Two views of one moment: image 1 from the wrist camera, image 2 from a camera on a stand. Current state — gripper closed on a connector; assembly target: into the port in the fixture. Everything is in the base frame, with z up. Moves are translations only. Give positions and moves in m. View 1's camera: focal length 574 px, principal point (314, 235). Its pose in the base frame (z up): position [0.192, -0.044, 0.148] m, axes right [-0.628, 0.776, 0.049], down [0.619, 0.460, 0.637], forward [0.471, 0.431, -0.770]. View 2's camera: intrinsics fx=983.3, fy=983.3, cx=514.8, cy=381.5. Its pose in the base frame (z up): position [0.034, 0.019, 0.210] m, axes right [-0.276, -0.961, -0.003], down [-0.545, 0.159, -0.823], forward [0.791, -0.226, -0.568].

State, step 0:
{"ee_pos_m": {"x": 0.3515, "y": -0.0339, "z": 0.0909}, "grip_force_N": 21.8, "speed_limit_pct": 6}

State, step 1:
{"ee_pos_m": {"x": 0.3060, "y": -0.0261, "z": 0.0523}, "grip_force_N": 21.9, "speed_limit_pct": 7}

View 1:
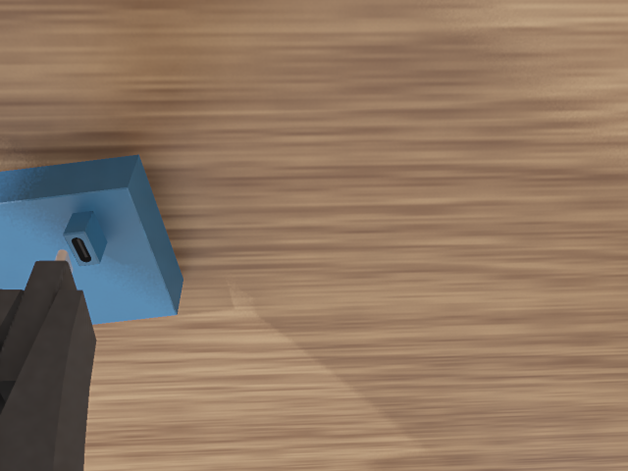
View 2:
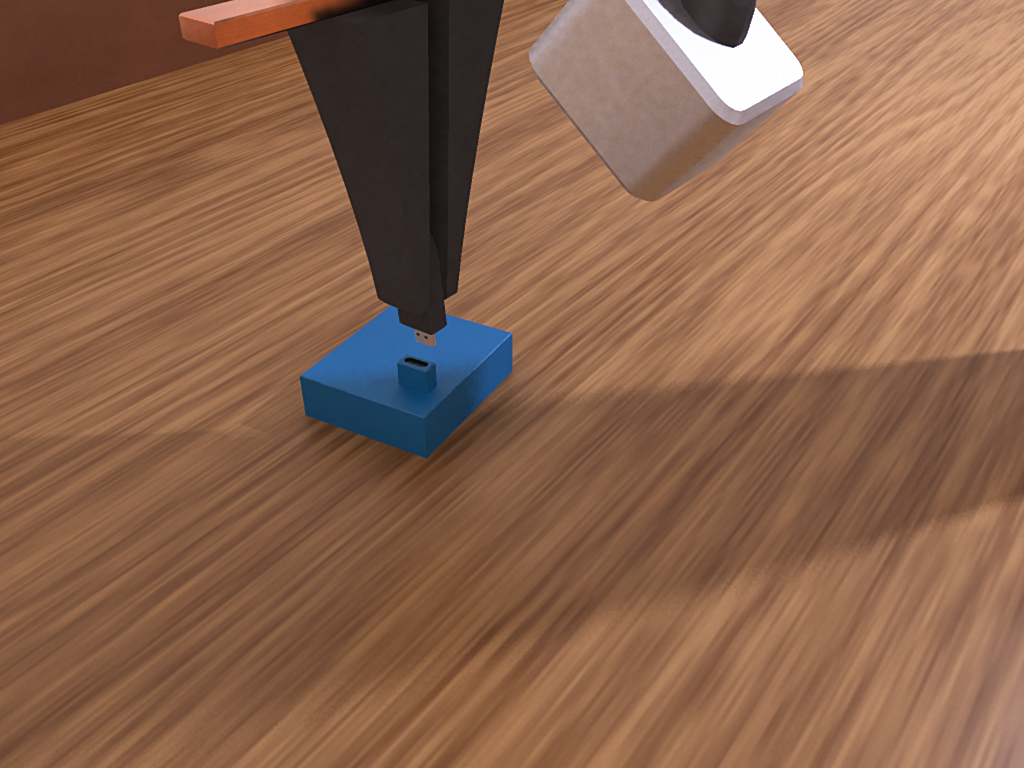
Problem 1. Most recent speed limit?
7%
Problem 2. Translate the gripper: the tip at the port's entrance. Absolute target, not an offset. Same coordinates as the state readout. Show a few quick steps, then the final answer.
Now at {"x": 0.3060, "y": -0.0261, "z": 0.0523}
Move by {"x": 0.0031, "y": 0.0032, "z": -0.0090}
x: 0.3060 + 0.0031 = 0.3091
y: -0.0261 + 0.0032 = -0.0229
z: 0.0523 - 0.0090 = 0.0433
=> {"x": 0.3091, "y": -0.0229, "z": 0.0433}
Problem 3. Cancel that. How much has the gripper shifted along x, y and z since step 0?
{"x": -0.0455, "y": 0.0078, "z": -0.0386}
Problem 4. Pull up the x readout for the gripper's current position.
0.3060
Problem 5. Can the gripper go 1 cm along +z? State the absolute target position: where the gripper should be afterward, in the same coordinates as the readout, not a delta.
{"x": 0.3060, "y": -0.0261, "z": 0.0623}
